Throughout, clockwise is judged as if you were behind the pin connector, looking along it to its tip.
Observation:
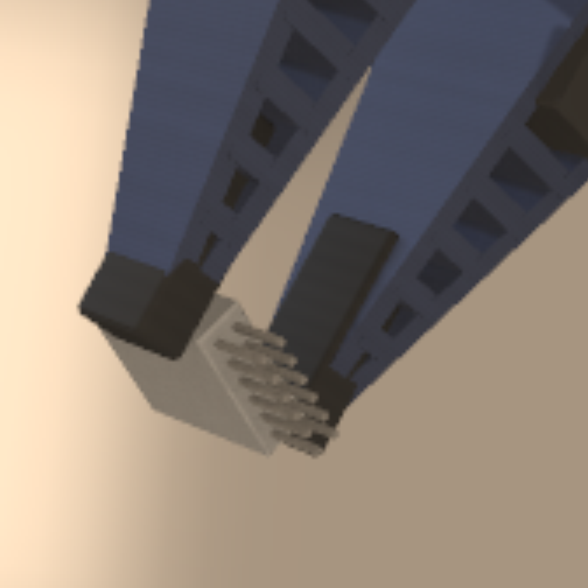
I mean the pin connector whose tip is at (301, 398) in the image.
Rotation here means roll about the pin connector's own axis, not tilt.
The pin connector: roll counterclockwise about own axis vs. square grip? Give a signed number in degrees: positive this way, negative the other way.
20
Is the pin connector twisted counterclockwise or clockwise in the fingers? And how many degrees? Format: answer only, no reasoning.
counterclockwise, 20 deg
